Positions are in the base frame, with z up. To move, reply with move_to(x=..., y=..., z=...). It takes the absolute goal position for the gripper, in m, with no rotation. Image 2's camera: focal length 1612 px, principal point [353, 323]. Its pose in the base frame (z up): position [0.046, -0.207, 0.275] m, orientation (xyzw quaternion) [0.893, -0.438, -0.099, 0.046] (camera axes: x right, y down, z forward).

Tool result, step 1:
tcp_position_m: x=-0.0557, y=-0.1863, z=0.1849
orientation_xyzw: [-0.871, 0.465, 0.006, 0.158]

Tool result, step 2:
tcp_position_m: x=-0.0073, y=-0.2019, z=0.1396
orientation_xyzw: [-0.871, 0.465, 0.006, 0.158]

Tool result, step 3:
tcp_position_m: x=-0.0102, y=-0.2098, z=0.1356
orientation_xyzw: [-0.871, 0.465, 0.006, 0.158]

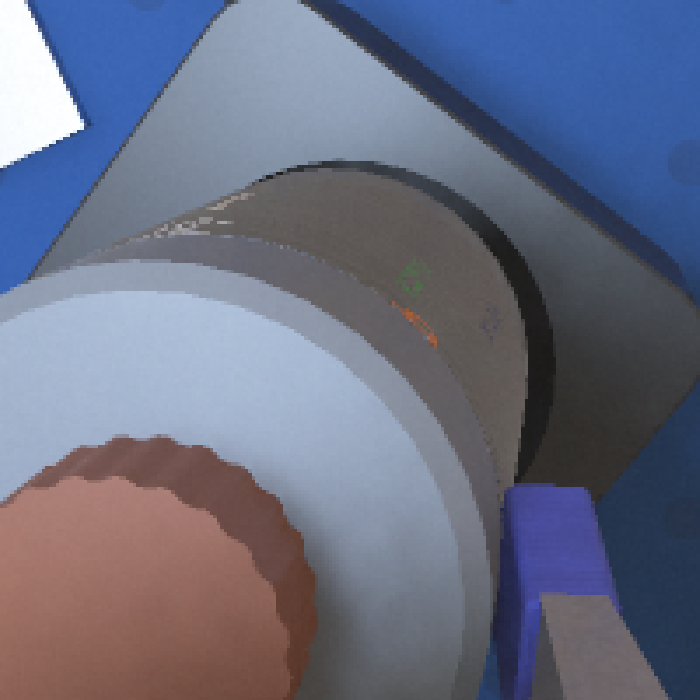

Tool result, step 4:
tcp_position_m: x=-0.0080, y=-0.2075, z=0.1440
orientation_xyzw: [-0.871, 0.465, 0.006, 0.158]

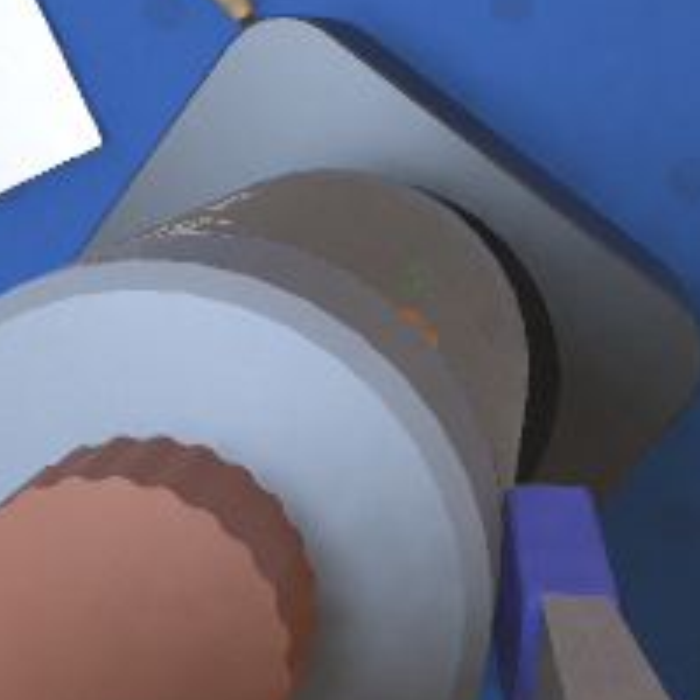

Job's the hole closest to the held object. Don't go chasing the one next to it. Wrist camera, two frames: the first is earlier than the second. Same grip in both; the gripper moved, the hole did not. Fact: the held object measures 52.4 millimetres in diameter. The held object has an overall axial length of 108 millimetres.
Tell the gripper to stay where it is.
move_to(x=-0.0080, y=-0.2075, z=0.1440)
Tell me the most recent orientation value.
[-0.871, 0.465, 0.006, 0.158]
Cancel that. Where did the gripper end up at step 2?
x=-0.0073, y=-0.2019, z=0.1396
